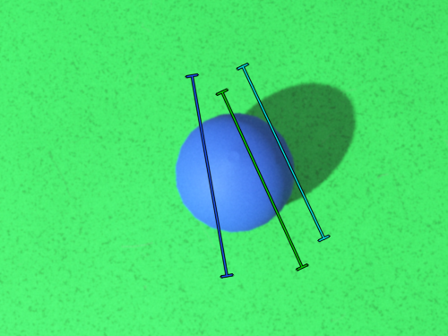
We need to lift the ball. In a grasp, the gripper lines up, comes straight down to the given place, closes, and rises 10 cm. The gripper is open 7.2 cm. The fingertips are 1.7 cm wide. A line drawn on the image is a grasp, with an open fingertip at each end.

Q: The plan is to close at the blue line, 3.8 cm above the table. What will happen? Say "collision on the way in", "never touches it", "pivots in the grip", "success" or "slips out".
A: slips out
